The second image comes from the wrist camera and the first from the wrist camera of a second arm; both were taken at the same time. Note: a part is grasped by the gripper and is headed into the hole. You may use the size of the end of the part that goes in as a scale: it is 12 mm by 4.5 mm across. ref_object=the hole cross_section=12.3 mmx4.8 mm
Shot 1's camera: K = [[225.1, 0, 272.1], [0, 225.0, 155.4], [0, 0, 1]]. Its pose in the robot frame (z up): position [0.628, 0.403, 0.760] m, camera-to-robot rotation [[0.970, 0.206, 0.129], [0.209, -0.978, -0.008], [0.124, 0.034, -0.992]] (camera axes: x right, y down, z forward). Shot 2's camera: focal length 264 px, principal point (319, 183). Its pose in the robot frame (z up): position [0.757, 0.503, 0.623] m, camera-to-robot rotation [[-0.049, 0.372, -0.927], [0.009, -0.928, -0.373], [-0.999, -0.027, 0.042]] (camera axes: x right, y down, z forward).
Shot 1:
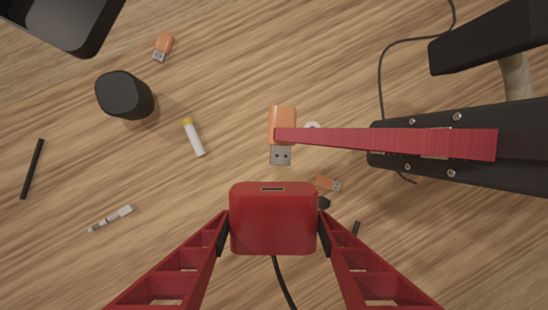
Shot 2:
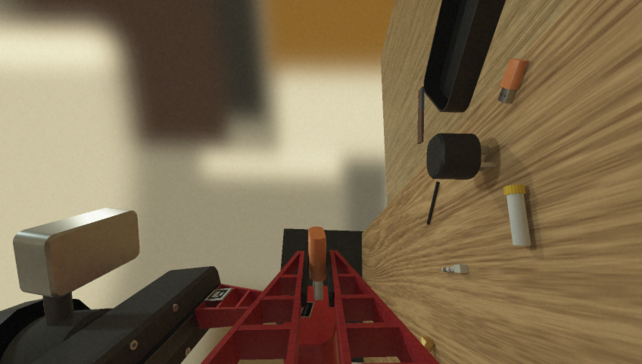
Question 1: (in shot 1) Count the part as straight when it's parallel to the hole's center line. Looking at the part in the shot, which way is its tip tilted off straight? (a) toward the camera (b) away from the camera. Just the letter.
a

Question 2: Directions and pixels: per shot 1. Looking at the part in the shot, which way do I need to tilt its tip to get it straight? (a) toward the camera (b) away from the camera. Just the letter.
b

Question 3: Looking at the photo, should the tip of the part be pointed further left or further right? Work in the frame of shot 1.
It should be pointed further right.

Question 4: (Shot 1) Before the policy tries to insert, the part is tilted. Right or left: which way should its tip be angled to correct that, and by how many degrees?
Right, 3 degrees

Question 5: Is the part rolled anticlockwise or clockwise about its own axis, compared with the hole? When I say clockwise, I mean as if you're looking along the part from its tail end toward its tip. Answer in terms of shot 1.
Anticlockwise

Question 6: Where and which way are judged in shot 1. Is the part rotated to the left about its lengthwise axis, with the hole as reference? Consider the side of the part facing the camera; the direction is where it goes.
No

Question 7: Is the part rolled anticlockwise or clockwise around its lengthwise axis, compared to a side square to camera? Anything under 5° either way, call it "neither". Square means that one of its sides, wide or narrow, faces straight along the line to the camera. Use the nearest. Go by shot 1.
Anticlockwise

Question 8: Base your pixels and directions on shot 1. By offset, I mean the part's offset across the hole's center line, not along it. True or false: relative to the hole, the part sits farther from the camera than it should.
True

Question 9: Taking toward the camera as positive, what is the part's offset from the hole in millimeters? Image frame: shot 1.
-8.0 mm

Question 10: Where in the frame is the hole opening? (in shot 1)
(272, 189)

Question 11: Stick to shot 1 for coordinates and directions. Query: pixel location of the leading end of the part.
(279, 165)

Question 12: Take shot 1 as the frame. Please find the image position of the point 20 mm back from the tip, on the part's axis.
(281, 131)

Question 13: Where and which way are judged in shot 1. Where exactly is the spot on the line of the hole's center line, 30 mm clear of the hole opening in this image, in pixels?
(272, 136)

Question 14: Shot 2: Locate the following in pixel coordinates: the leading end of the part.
(317, 293)

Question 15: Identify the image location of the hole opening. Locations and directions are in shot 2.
(307, 309)

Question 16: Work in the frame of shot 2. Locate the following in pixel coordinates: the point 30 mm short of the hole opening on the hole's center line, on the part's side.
(301, 258)

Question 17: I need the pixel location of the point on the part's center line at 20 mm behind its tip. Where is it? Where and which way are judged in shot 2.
(317, 258)

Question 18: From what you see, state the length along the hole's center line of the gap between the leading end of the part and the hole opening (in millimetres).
12.4

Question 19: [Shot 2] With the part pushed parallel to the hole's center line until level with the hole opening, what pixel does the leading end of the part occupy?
(319, 314)

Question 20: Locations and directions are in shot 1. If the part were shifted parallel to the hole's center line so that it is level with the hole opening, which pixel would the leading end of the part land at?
(279, 185)

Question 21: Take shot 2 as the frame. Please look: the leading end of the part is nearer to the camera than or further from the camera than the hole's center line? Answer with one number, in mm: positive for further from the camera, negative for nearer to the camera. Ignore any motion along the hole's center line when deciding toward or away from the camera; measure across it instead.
-6.0

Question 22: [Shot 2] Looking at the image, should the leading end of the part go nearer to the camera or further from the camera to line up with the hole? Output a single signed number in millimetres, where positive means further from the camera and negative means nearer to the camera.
6.0
